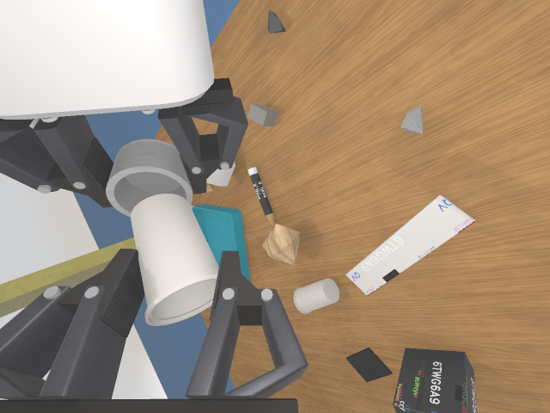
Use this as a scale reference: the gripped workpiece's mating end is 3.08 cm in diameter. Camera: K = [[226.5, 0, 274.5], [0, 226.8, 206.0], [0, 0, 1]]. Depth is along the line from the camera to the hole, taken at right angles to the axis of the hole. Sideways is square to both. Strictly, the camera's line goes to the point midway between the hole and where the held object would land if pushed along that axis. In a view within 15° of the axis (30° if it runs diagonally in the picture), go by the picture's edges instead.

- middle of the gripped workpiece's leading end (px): [162, 213]
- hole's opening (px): [152, 197]
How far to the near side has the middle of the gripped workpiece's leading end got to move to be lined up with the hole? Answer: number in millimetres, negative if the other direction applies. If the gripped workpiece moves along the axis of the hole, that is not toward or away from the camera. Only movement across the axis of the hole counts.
5.9
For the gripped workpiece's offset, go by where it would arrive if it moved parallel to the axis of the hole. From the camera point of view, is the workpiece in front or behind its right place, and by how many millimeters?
Behind, 5.9 mm
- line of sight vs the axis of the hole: 45°
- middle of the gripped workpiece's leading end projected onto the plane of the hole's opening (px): [162, 205]
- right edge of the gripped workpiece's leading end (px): [189, 210]
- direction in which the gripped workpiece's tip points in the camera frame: [-0.50, -0.70, 0.51]
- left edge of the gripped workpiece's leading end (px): [130, 216]
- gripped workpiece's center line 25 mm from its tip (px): [173, 248]
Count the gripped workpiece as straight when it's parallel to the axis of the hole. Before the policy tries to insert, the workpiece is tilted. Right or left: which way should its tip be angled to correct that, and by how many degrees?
Right, 16 degrees
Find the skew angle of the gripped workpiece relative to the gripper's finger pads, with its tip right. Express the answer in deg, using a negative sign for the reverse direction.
-30
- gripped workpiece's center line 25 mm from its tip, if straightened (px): [158, 250]
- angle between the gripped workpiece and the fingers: 31°
